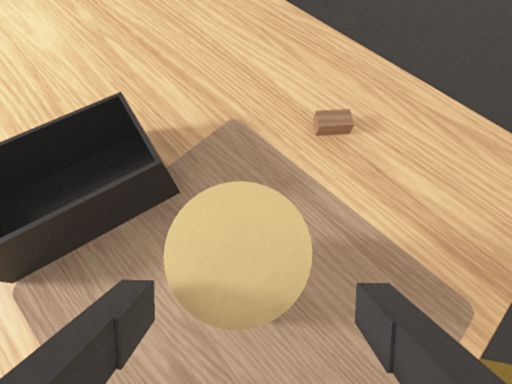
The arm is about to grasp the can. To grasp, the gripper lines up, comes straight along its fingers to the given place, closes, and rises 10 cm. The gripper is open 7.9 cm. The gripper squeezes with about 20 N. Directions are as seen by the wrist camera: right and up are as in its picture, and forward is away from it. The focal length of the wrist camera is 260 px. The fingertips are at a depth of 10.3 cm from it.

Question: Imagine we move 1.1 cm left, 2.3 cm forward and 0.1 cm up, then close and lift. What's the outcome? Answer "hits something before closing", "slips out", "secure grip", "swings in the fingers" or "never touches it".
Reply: secure grip

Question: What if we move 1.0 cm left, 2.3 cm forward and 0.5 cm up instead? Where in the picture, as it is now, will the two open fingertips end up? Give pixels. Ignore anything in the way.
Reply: (153, 269) and (317, 271)

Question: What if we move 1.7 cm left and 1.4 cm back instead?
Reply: (88, 317) and (320, 320)

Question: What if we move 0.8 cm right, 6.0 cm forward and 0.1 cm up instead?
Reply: (205, 257) and (331, 259)

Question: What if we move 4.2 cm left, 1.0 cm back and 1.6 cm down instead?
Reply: (25, 358) and (247, 361)

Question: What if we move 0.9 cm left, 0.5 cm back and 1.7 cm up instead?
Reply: (124, 261) and (334, 264)

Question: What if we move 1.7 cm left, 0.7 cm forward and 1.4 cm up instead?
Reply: (120, 259) and (307, 262)

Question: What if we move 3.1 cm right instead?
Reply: (234, 300) and (434, 302)

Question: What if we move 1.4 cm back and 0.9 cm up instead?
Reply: (139, 290) and (372, 293)
